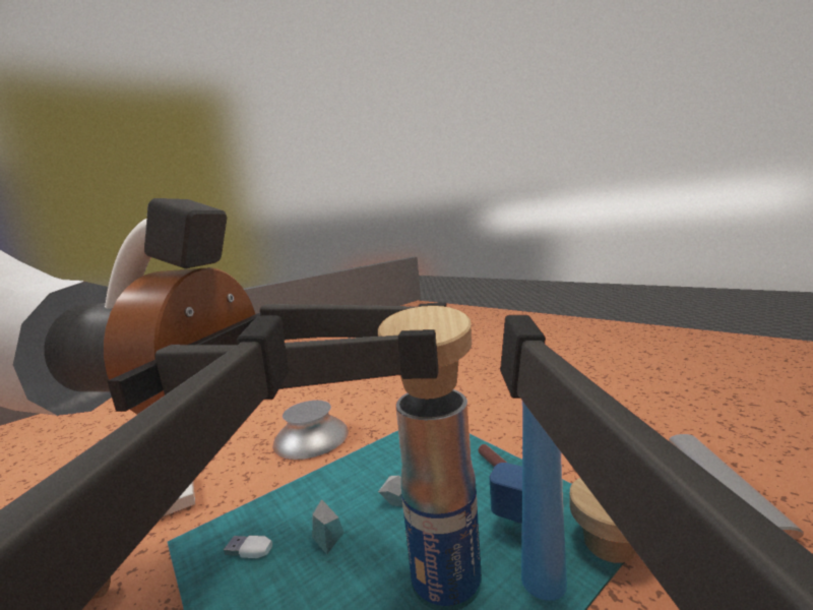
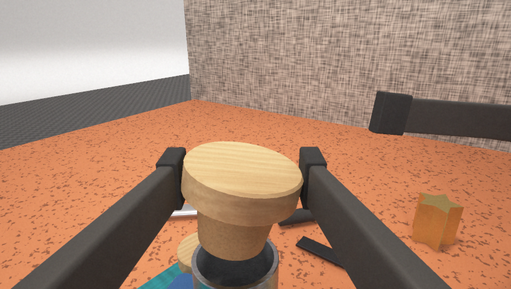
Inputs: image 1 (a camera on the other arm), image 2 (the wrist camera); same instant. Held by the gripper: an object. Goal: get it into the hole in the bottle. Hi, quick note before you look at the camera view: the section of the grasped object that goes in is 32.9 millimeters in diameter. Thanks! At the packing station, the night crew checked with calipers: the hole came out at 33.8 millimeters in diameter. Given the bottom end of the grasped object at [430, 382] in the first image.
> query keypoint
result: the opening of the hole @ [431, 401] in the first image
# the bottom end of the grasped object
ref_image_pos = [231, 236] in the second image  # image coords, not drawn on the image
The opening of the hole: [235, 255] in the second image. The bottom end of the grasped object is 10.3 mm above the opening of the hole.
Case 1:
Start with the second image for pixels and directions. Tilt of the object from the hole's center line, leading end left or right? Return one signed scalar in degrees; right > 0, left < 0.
-10
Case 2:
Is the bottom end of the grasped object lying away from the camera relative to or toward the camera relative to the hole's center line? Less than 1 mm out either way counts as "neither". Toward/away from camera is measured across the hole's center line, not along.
neither
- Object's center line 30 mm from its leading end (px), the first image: [424, 331]
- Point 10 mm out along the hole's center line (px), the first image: [429, 384]
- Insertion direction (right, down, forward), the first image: [0.09, 0.97, 0.23]
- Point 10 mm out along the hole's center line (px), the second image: [234, 236]
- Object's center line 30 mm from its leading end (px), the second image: [243, 173]
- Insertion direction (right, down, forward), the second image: [0.00, 0.93, 0.37]
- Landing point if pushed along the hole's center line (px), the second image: [232, 255]
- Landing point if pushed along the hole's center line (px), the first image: [431, 400]
